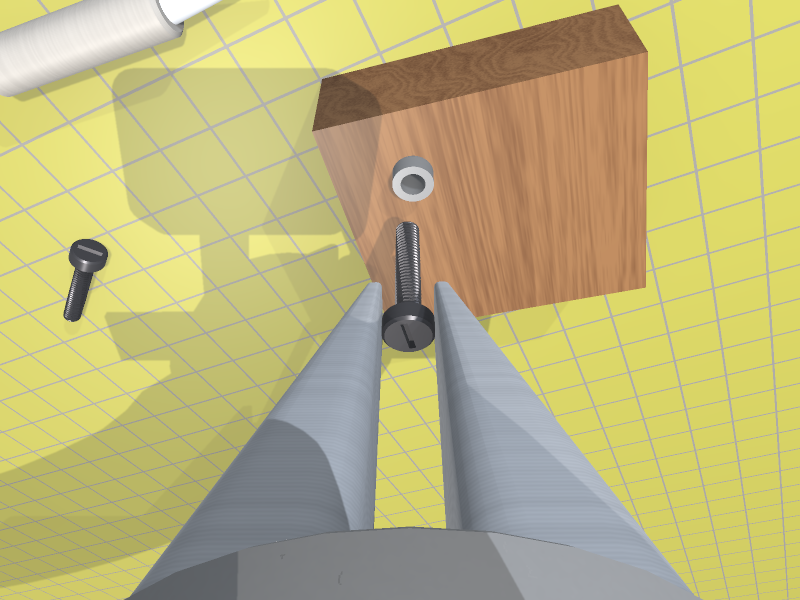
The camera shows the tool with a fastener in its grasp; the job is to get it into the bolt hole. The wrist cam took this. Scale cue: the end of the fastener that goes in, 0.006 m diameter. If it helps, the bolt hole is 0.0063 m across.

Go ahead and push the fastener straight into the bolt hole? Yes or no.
No. Move the fastener 1.5 mm right and 7.6 mm closer to the camera. Then slide it straight in.

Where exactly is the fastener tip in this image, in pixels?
(407, 230)

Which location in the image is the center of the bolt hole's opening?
(413, 184)

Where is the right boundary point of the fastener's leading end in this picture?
(419, 229)

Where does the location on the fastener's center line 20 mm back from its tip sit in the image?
(408, 285)

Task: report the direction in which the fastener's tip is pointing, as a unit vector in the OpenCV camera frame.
[0.00, -0.70, 0.71]

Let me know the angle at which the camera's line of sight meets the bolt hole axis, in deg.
35

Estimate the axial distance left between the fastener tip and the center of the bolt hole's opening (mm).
8.7

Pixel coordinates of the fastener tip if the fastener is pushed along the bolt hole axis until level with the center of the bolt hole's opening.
(407, 209)

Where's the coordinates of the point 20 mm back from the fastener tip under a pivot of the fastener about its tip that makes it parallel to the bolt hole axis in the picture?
(408, 285)
